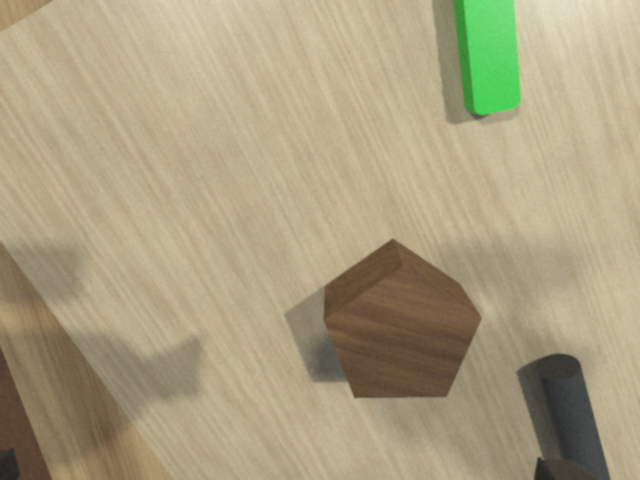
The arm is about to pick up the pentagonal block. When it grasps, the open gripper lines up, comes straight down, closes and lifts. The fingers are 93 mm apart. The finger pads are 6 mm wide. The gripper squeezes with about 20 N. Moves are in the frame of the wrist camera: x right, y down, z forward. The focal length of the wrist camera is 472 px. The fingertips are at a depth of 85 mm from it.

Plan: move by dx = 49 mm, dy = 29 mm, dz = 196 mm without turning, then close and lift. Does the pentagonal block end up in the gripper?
Yes
